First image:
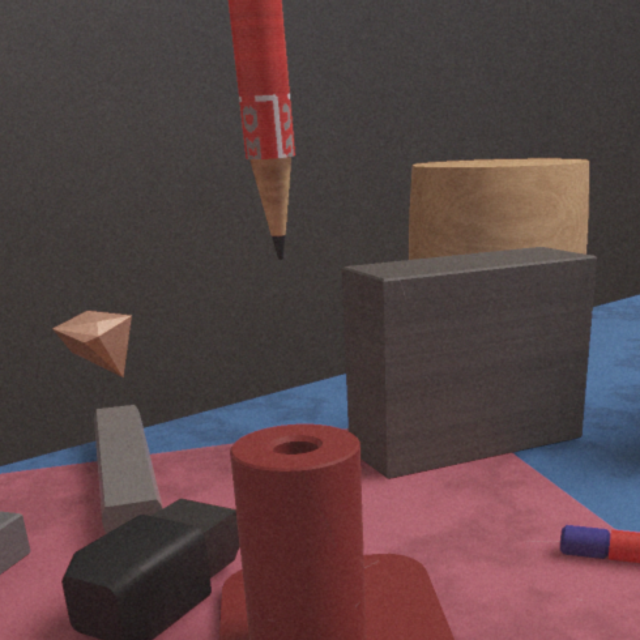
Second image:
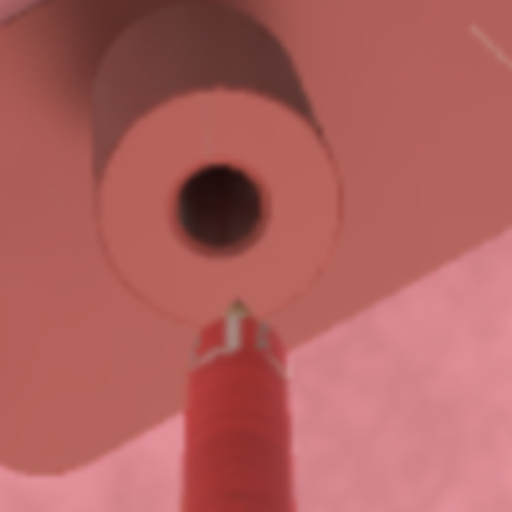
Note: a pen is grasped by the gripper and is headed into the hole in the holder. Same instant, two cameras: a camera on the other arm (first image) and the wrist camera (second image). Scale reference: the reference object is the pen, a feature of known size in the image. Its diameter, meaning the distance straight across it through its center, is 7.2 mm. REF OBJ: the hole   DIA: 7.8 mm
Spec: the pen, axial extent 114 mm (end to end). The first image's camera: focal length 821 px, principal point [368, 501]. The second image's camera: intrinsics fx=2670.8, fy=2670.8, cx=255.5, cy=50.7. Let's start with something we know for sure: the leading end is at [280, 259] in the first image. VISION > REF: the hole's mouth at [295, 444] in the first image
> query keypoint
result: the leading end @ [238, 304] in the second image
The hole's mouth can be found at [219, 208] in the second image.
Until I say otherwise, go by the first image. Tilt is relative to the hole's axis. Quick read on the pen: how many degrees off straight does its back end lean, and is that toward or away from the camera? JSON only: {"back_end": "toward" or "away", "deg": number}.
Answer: {"back_end": "toward", "deg": 3}
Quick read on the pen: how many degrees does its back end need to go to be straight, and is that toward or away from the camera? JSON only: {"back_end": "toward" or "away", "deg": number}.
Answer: {"back_end": "away", "deg": 3}
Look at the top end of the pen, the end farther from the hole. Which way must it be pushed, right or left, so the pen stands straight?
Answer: Right
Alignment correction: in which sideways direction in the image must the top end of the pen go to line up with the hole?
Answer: Right
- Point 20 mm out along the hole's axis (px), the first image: [287, 328]
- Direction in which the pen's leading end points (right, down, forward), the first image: [0.05, 0.88, 0.46]
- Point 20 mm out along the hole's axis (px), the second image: [232, 268]
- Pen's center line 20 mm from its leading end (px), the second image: [238, 384]
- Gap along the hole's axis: 0.0309 m
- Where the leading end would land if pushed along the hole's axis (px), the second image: [216, 206]
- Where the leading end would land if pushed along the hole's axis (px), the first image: [293, 444]
